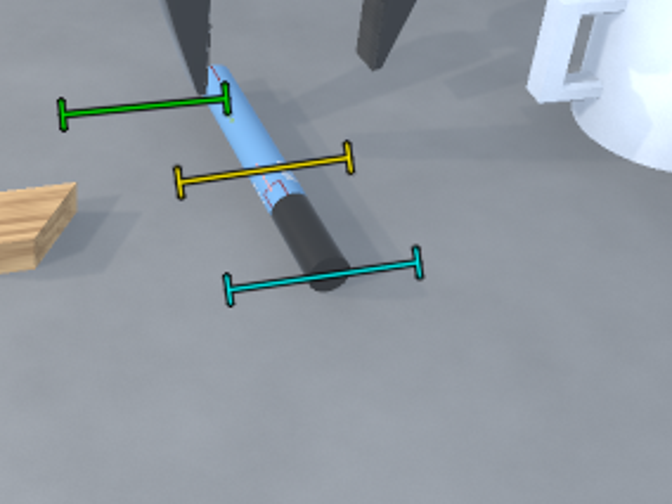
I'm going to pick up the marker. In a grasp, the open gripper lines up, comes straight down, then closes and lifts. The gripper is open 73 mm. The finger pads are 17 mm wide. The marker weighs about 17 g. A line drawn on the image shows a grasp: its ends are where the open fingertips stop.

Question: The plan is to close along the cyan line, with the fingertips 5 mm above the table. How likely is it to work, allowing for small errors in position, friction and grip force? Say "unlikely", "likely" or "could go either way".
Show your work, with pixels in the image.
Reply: Open fingertips: (228, 289) and (417, 262)
Way in: clear.
The fingers overlap it by 11 mm from their tips.
Width at the pads: 15 mm
Once gripped, the pads press on it head-on.
Weight: about 17 g
Center of mass: (265, 167), 65 mm horizontally from the middle of where it's gripped
The pads can hold that.
Answer: likely
